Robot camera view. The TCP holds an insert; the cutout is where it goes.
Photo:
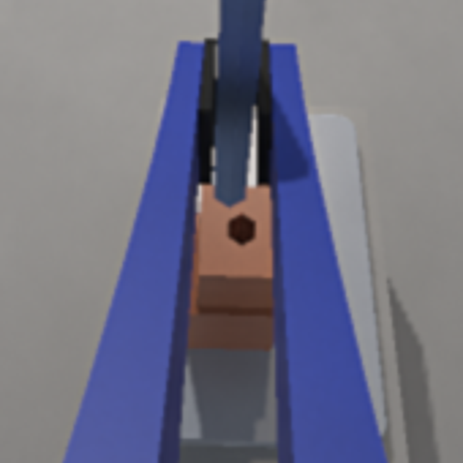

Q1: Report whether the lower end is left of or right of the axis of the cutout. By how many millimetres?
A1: 4 mm left
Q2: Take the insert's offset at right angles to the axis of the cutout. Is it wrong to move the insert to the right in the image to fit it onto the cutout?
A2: No
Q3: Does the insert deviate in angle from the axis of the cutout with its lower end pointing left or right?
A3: Right
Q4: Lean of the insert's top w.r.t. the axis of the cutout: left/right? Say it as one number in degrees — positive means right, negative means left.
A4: -2
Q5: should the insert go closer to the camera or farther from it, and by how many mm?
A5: farther from the camera, 7 mm
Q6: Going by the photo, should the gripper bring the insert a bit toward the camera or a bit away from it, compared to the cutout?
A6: A bit away from the camera, 7 mm.
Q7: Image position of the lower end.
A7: (229, 190)
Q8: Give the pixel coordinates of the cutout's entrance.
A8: (242, 229)
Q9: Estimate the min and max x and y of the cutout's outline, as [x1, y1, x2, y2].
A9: [227, 213, 256, 245]
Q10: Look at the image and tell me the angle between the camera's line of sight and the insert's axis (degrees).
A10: 22
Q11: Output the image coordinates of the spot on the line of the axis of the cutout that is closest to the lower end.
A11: (254, 163)
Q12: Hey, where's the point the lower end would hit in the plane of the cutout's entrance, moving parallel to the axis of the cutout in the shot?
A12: (220, 253)
